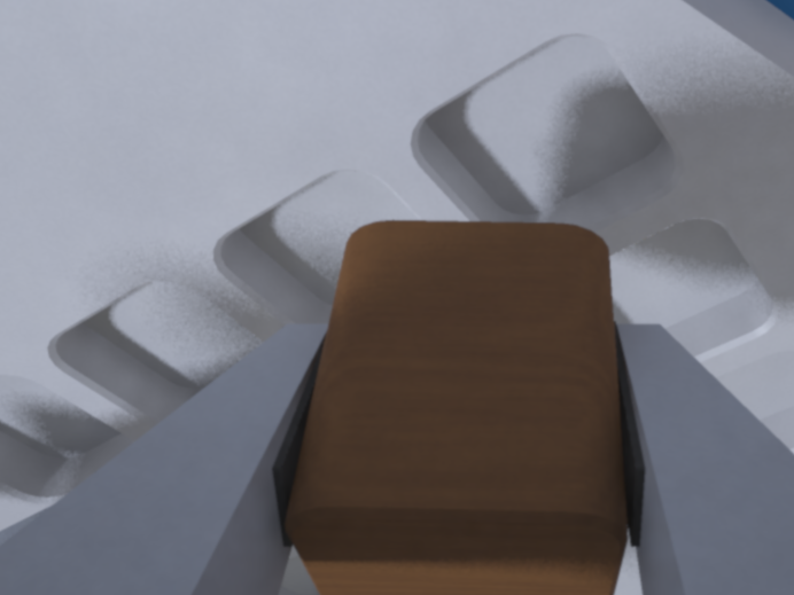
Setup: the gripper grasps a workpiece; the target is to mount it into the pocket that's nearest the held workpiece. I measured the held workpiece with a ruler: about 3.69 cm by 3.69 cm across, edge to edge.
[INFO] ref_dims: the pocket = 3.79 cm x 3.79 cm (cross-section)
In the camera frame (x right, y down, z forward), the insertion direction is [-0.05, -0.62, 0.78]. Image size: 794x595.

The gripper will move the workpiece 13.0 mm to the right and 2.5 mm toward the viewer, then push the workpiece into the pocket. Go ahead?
Not yet. Swing the workpiece's tail end 4.8° to the right and 8.3° toward the viewer, pivoting on its leading end. Twist it 32.7° anticlockwise, as seen from its tail end. Then make that move, and slide it straight in.
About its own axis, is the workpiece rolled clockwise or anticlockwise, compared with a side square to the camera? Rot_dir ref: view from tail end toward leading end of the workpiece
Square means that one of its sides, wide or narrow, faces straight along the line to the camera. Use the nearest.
Anticlockwise
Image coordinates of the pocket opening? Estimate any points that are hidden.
(549, 158)
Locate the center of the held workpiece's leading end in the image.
(480, 298)
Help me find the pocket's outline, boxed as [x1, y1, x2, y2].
[399, 23, 691, 266]
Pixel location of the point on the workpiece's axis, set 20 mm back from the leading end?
(472, 419)
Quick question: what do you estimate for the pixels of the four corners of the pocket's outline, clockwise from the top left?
(399, 136), (588, 23), (691, 178), (518, 266)
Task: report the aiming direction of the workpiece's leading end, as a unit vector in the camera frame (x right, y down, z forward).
[0.02, -0.73, 0.68]
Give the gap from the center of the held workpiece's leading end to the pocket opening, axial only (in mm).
31.1 mm
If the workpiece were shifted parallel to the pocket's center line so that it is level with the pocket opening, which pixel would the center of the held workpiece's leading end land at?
(478, 174)
